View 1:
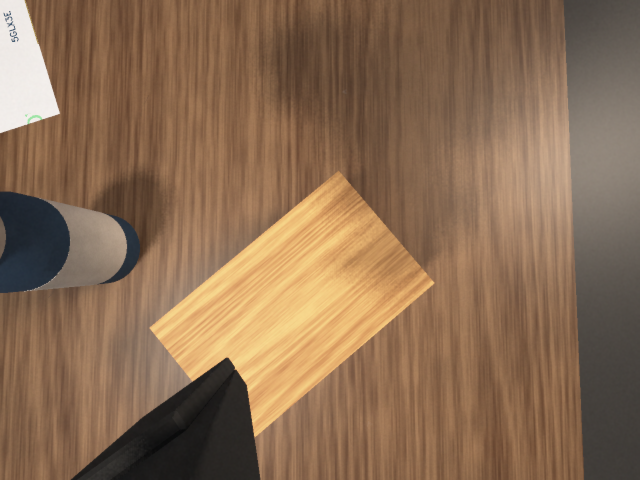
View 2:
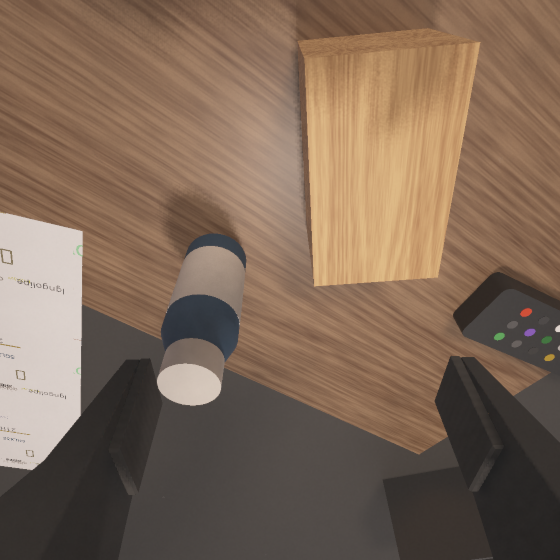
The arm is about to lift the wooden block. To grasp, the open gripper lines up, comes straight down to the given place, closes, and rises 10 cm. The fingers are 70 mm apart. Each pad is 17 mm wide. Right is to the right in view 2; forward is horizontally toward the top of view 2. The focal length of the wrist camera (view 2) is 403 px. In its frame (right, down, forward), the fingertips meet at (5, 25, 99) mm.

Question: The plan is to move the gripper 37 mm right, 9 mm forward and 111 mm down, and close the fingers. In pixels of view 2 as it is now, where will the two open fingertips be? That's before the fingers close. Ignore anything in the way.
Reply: (292, 175) and (445, 174)

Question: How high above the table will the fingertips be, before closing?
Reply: 41 mm

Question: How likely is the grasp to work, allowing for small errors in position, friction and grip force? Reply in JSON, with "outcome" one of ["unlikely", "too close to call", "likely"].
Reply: {"outcome": "likely"}
